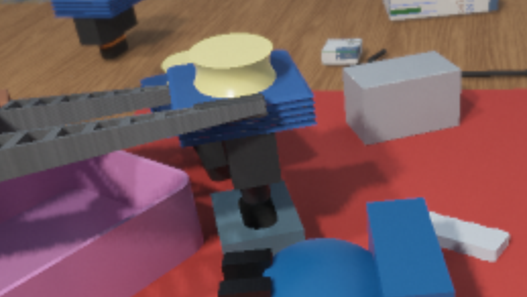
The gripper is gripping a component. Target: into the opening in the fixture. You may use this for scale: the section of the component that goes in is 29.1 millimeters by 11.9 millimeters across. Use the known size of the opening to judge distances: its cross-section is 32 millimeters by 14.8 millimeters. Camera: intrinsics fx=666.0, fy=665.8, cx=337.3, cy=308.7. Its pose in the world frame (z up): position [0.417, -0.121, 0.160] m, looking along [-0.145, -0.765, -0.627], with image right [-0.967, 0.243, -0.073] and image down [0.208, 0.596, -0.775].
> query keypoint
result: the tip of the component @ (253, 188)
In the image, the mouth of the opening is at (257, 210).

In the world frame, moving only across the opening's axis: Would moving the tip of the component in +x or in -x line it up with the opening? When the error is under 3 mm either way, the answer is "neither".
neither
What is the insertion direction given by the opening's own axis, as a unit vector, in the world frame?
[0.00, 0.00, -1.00]
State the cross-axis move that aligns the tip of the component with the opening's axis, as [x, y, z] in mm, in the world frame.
[0.0, 0.6, 0.0]
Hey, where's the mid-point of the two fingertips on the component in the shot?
(254, 92)
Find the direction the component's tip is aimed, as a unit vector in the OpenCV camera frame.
[0.07, 0.77, 0.63]
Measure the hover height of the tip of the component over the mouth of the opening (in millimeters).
10 mm
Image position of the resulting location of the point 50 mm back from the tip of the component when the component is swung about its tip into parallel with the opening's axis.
(233, 68)
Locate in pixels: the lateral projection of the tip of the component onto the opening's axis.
(253, 188)
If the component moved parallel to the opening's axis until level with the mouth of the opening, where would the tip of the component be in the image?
(257, 209)
